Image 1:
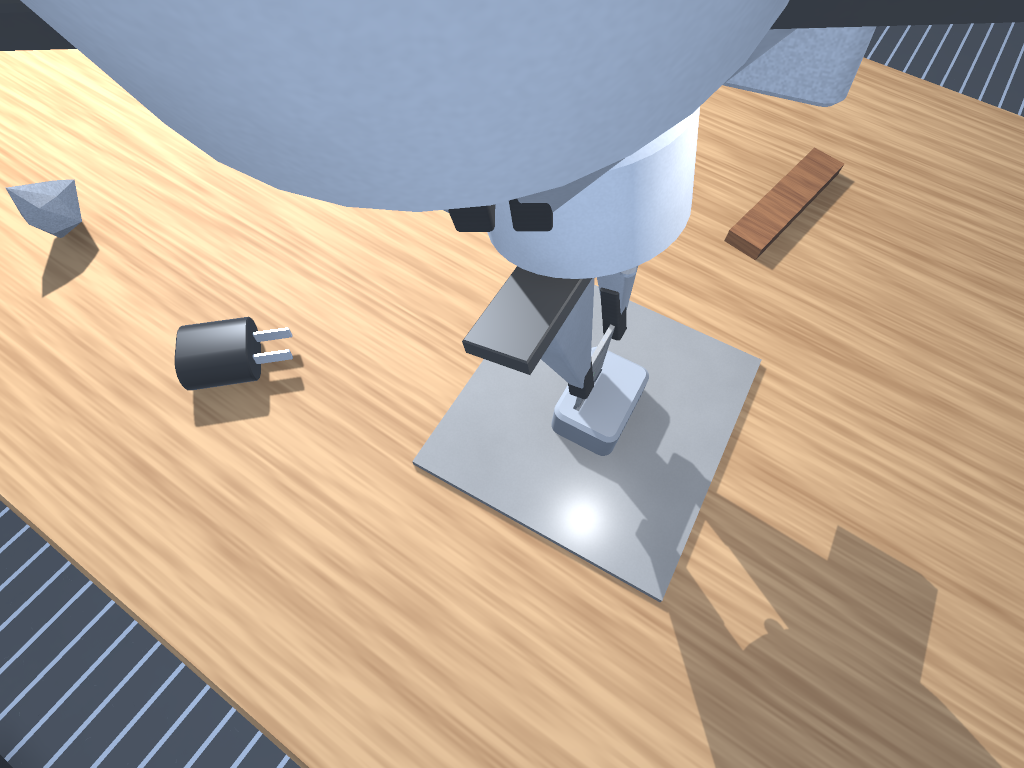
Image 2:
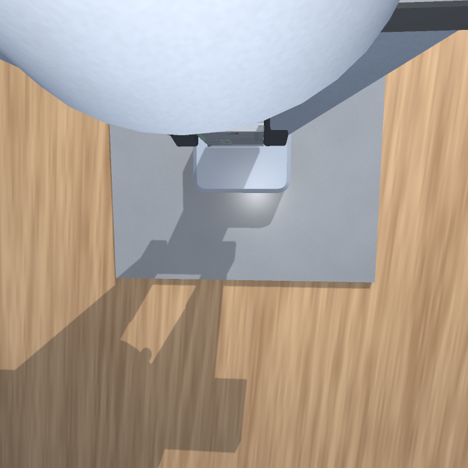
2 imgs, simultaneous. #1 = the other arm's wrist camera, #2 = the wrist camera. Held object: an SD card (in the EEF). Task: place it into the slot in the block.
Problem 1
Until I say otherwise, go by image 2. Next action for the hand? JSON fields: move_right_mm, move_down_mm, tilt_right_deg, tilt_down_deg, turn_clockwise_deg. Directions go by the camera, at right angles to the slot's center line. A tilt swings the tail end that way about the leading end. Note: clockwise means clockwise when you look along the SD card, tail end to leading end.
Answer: {"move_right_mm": 0.0, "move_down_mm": 0.0, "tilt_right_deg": 0, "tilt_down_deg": 0, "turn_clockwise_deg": 0}
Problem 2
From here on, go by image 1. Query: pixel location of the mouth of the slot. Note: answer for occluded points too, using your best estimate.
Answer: (587, 388)
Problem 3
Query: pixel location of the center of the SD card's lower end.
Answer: (588, 386)
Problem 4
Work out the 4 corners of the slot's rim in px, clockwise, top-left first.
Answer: (596, 366), (602, 369), (578, 411), (572, 408)
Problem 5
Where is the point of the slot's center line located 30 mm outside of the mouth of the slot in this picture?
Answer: (598, 352)
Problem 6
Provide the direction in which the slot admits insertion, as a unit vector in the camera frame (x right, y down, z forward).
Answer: [-0.04, 0.50, 0.87]
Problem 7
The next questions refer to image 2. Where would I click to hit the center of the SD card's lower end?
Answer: (234, 142)
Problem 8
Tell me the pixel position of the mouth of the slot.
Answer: (235, 143)
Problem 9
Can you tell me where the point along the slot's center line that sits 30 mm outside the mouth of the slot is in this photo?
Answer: (230, 131)
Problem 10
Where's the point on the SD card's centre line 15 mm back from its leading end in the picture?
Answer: (232, 136)
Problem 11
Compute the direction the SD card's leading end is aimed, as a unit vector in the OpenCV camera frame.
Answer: [0.07, -0.12, 0.99]
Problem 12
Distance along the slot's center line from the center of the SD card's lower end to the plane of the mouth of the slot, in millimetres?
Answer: 2.3 mm
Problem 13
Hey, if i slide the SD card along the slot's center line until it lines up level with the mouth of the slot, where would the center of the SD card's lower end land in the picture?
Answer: (235, 143)
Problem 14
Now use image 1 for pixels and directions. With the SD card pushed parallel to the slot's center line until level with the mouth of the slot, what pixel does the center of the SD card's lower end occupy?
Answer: (587, 388)
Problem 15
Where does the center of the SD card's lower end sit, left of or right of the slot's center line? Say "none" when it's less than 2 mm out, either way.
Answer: none
